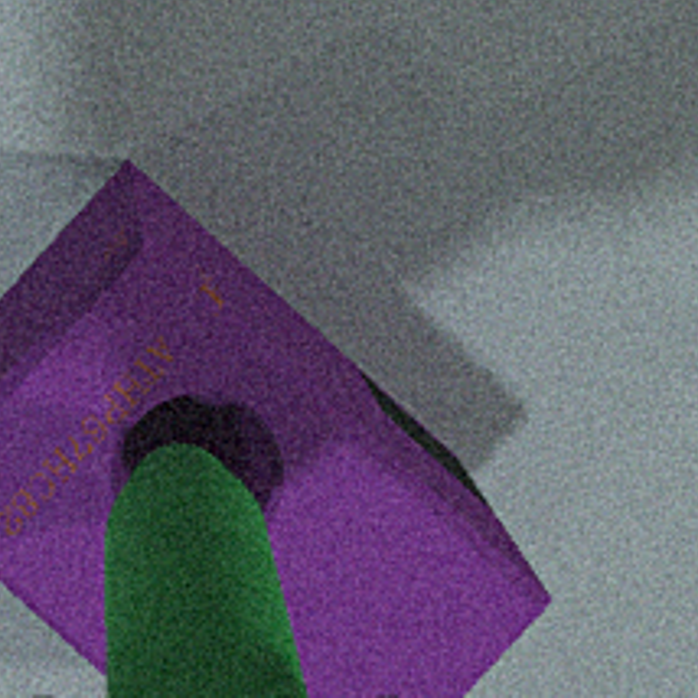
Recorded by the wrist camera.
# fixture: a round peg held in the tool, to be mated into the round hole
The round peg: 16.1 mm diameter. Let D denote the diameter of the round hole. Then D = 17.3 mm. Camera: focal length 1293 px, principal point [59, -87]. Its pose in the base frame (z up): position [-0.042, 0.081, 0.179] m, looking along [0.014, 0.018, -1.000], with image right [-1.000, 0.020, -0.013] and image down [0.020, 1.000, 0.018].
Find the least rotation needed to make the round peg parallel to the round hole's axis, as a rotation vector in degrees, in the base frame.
[1, -1, 0]
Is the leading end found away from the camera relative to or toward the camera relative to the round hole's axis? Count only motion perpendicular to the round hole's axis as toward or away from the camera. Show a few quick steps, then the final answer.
Leading end at [180, 492], round hole at [197, 475]
Gap along the axis ≈ 5.0 mm
Pushed straight in, it lands at [176, 471]
Its miss has a component of 7.6 px toward the camera
Scale that way ≈ 9.04 px/mm
Offset = 7.6 / 9.04 = 0.8 mm
Final answer: Toward
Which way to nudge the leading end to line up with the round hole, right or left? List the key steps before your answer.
Leading end at [180, 492], round hole at [197, 475]
Gap along the axis ≈ 5.0 mm
Pushed straight in, it lands at [176, 471]
Its miss has a component of 19.6 px left
Scale that way ≈ 9.1 px/mm
Offset = 19.6 / 9.1 = 2.2 mm
Final answer: Right
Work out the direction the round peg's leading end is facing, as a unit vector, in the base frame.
[-0.02, -0.02, -1.00]
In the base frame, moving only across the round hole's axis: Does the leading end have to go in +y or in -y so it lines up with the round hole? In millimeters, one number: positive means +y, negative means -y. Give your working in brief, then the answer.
Move right ≈ 2.1 mm, along [-0.99, -0.17, 0.00]
Move away from the camera ≈ 0.8 mm, along [-0.17, 0.99, 0.00]
y: 2.1 × -0.17 + 0.8 × 0.99 = 0.4 mm
Final answer: 0.4
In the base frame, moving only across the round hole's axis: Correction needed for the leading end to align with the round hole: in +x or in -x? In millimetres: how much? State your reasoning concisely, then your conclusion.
Move right ≈ 2.1 mm, along [-0.99, -0.17, 0.00]
Move away from the camera ≈ 0.8 mm, along [-0.17, 0.99, 0.00]
x: 2.1 × -0.99 + 0.8 × -0.17 = -2.2 mm
Final answer: -x, 2.2 mm
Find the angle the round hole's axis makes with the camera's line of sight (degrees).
25°
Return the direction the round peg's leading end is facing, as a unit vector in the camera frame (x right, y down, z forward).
[0.03, -0.04, 1.00]
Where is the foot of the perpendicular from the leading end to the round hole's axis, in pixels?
[201, 497]
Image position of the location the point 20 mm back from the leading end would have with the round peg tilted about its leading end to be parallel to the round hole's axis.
[197, 595]
